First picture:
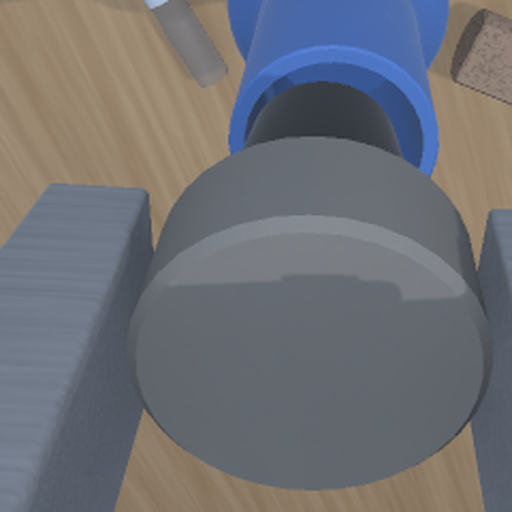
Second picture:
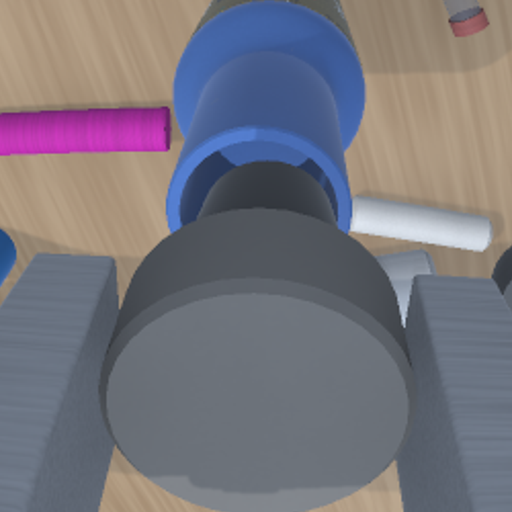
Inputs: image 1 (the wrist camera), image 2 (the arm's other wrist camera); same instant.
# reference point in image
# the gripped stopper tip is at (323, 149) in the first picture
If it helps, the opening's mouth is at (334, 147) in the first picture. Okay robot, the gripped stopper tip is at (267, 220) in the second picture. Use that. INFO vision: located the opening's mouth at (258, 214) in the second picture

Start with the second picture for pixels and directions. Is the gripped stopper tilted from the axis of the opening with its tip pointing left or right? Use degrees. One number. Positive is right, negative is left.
0
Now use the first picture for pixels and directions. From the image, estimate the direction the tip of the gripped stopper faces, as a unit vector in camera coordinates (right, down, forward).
[-0.02, -0.54, 0.84]
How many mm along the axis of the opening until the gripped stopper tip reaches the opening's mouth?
1.4 mm
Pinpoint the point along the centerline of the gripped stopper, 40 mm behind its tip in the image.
(312, 354)
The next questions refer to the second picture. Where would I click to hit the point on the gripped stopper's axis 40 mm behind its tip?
(257, 401)
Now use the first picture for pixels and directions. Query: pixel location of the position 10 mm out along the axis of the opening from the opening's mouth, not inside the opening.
(332, 184)
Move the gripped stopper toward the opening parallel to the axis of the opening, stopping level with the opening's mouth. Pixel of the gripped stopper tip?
(323, 145)
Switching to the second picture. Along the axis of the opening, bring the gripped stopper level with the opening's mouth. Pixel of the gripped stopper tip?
(267, 216)
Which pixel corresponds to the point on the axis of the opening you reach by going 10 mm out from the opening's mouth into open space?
(255, 247)
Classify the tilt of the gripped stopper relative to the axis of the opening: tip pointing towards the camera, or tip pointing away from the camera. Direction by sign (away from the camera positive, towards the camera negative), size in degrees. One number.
0
